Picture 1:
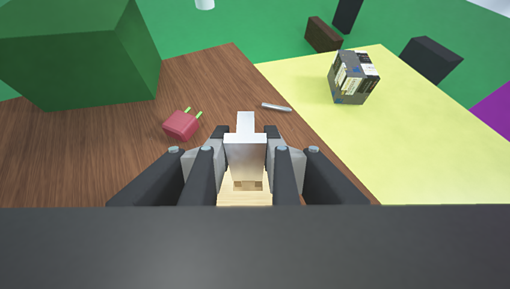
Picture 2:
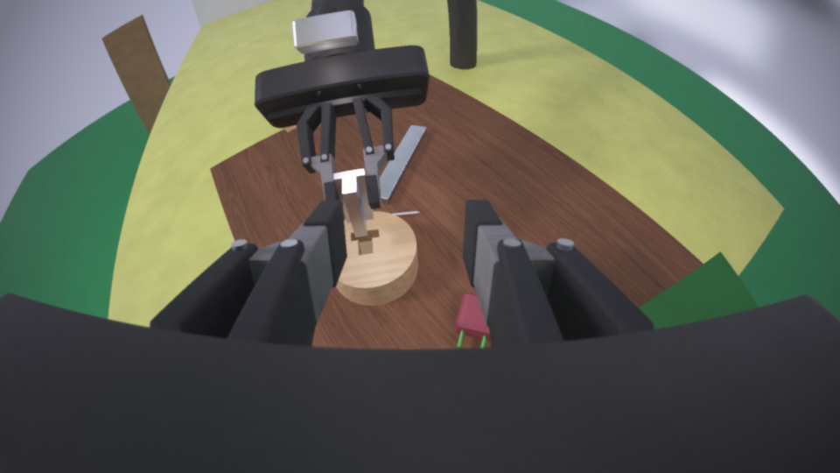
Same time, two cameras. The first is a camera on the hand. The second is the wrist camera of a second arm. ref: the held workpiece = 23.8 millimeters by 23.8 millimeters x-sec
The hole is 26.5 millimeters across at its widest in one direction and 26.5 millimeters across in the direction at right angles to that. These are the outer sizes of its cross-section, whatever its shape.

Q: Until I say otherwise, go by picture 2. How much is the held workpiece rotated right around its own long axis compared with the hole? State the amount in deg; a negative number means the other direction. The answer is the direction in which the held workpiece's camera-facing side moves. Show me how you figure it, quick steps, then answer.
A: Across its tip, its midline runs from (347, 227) to (374, 223)
Matched to the hole, that would run from (347, 227) to (374, 223)
So it's rolled about 0°
=> 0

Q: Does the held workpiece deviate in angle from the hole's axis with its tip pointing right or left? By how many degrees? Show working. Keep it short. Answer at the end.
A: Tip at (360, 225)
50 mm back along its center line: (349, 183)
If it were straight, that would be at (349, 183)
The difference has a component of 0.1 px left
At about 1.32 px/mm, that's 0.1 / 1.32 = 0.1 mm
Its tail end leans asin(0.1 / 50) = 0° that way
=> 0°

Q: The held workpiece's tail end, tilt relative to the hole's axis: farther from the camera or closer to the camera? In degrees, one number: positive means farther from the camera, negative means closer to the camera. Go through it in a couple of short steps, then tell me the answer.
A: Tip at (360, 225)
50 mm back along its center line: (349, 183)
If it were straight, that would be at (349, 183)
The difference has a component of 0.3 px closer to the camera
At about 0.88 px/mm, that's 0.3 / 0.88 = 0.3 mm
Its tail end leans asin(0.3 / 50) = 0° that way
=> 0

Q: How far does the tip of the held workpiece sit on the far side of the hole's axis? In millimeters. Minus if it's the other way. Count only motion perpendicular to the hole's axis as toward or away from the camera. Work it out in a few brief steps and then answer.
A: Picture 2: tip at (360, 225), hole at (365, 242)
Picture 1: tip at (247, 167), hole at (247, 176)
Let g be the gap along the axis, d the offset away from picture 2's camera, and s the offset to the right in picture 2
s ≈ 0.0 mm
In picture 2 it looks 14.6 mm out along the axis: 0.62 g + 0.78 d = 14.6
In picture 1 it looks 7.9 mm out along the axis: 0.4 g - 0.91 d - 0.09 s = 7.9
Solving: g = 22.2 mm, d = 1.1 mm
=> 1.1
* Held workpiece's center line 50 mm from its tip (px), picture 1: (245, 128)
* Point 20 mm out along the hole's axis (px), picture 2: (361, 228)
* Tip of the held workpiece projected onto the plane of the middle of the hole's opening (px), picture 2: (365, 241)
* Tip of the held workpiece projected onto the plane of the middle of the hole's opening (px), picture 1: (248, 177)
